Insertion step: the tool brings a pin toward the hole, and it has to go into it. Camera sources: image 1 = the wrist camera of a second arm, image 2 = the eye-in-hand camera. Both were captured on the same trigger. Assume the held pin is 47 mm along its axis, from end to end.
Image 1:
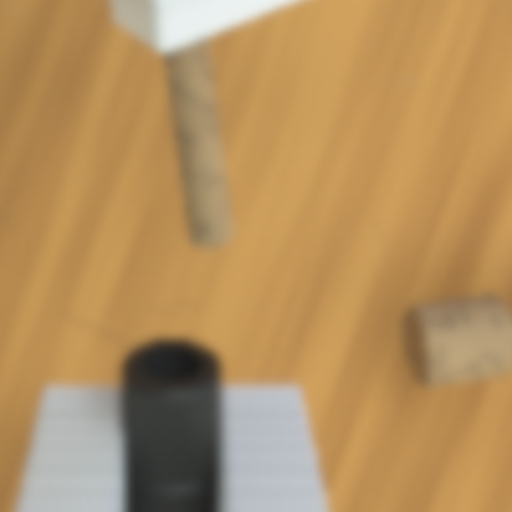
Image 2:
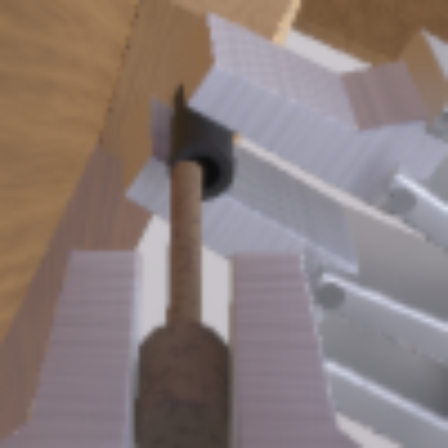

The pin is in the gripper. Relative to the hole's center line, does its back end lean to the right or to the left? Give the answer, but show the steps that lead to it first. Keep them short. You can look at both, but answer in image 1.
Tip at (211,235)
10 mm back along its center line: (199,148)
If it were straight, that would be at (211,143)
The difference has a component of 12.4 px to the left
At about 10.41 px/mm, that's 12.4 / 10.41 = 1.2 mm
Its back end leans asin(1.2 / 10) = 7° that way, so its tip points to the right
Answer: Left
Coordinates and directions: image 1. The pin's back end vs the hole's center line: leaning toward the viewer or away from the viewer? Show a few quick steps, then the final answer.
Tip at (211,235)
10 mm back along its center line: (199,148)
If it were straight, that would be at (211,143)
The difference has a component of 3.9 px toward the viewer
At about 4.77 px/mm, that's 3.9 / 4.77 = 0.8 mm
Its back end leans asin(0.8 / 10) = 5° that way, so its tip points away from the viewer
Answer: Toward
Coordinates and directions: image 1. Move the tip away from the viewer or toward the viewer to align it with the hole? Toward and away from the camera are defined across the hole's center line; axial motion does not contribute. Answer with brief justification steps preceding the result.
Image 1: tip at (211,235), hole at (171,364)
Image 2: tip at (187,173), hole at (201,172)
Let g be the gap along the axis, d the offset away from image 1's camera, and s the offset to the right in image 1
s ≈ 3.8 mm
In image 1 it looks 12.2 mm out along the axis: 0.82 g + 0.57 d - 0.01 s = 12.2
In image 2 it looks -2.0 mm across the axis (right is positive): -0.84 d + 0.55 s = -2.0
Solving: g = 11.5 mm, d = 4.9 mm
Answer: Toward
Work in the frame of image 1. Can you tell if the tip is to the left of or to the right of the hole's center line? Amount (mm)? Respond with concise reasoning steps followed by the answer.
Tip at (211,235), hole at (171,364)
Gap along the axis ≈ 11.4 mm
Pushed straight in, it lands at (210,335)
Its miss has a component of 38.2 px to the right
Scale that way ≈ 10.08 px/mm
Offset = 38.2 / 10.08 = 3.8 mm
Answer: 3.8 mm right
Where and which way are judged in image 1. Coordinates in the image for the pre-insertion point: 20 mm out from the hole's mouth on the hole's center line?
(171,180)
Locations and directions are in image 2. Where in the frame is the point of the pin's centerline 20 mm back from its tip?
(185,270)
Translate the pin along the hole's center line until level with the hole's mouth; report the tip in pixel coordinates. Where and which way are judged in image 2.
(188,136)
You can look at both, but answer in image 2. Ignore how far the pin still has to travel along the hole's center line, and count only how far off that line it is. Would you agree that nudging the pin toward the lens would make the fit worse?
Yes
